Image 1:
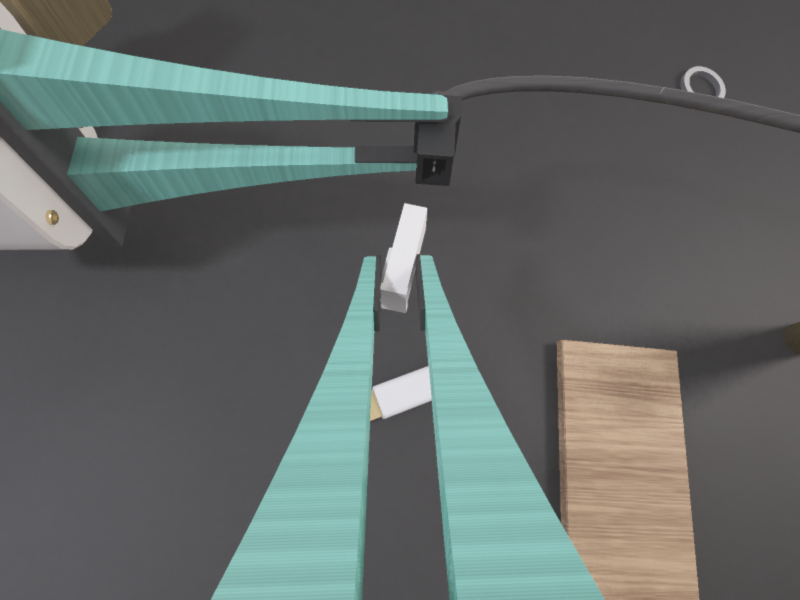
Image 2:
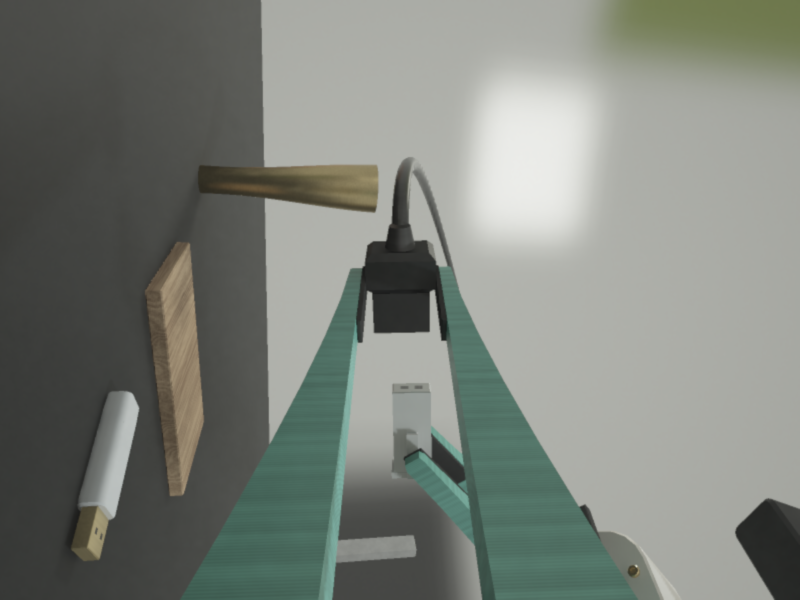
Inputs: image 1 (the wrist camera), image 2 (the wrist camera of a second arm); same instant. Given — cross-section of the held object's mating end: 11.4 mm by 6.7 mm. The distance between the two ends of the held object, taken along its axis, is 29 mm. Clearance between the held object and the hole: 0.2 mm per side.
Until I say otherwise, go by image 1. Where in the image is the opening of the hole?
(433, 170)
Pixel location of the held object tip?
(415, 215)
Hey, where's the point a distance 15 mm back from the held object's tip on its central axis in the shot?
(404, 259)
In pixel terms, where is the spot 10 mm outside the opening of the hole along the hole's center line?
(432, 197)
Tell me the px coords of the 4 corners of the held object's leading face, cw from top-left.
(404, 202), (427, 207), (425, 228), (404, 223)
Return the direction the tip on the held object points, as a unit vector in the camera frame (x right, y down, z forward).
[0.22, -0.89, 0.39]
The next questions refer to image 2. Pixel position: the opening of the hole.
(401, 324)
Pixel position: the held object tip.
(411, 387)
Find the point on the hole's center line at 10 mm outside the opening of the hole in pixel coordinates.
(402, 354)
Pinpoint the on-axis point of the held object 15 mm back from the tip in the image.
(412, 432)
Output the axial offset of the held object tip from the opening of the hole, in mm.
18.7
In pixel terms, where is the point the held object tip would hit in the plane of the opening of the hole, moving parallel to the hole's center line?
(410, 331)
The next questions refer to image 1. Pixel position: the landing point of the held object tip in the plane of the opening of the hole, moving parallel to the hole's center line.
(419, 164)
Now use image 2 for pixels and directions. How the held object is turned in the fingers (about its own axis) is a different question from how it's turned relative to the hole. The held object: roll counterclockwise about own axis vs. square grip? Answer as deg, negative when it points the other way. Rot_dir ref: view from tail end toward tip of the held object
-0.4
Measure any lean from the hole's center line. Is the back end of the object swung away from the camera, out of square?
No
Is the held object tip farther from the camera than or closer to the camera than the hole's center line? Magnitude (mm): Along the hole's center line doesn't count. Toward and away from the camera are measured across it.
4.7 mm closer
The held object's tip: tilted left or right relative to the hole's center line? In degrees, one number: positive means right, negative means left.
0.0
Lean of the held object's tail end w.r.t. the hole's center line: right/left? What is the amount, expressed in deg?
0.0°
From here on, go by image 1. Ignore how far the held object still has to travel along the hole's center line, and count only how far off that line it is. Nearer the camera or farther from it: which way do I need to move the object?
Farther from it.
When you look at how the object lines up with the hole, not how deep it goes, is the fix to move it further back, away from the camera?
Yes
